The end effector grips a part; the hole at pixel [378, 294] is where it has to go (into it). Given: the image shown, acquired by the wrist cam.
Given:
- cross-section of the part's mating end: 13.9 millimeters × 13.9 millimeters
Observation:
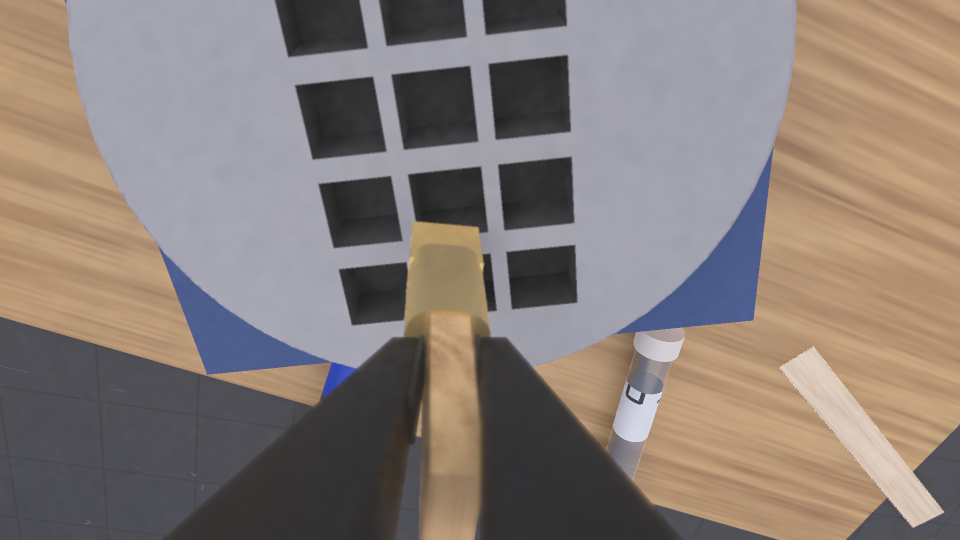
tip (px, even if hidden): (442,252)
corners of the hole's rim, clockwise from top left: (338,269), (406,262), (416,319), (351,325)
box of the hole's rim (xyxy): [338, 262, 416, 325]
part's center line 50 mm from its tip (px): (446,395)
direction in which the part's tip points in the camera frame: [-0.06, -0.45, 0.89]
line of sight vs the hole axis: 32°
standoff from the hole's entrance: 0.0068 m
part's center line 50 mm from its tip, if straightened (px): (435,407)
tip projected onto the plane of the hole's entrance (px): (442,238)

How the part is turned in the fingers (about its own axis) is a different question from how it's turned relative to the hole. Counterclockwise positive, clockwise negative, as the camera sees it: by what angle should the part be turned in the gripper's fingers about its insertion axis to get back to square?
7°

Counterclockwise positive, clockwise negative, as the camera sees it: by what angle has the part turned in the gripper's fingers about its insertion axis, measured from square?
-7°

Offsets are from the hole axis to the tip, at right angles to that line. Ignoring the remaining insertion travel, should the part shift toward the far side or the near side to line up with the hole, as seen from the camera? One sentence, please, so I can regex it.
It should shift toward the far side.

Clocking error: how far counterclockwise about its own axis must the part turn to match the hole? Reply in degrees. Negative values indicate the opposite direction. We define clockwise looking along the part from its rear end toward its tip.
13

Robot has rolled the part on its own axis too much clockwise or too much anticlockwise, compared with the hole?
clockwise

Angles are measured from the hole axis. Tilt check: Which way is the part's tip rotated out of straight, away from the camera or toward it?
The tip is rotated 3° away from the camera.

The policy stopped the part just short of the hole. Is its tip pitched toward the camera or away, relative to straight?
Its tip is pitched away from the camera.
